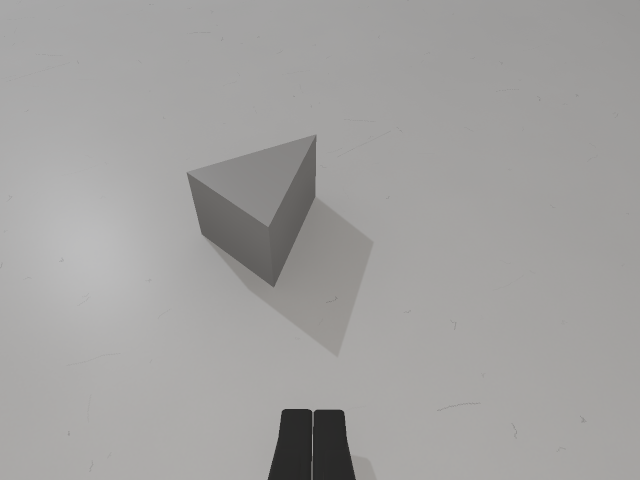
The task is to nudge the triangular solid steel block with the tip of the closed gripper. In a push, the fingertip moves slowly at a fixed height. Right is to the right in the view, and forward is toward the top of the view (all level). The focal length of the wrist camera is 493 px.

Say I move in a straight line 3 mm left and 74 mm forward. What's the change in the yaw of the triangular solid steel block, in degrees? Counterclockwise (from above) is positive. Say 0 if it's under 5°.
14

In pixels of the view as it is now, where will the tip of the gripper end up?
[306, 203]

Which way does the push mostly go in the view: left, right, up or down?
up

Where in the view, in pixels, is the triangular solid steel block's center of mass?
[261, 208]

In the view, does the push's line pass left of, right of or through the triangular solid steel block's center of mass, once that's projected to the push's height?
Right of it
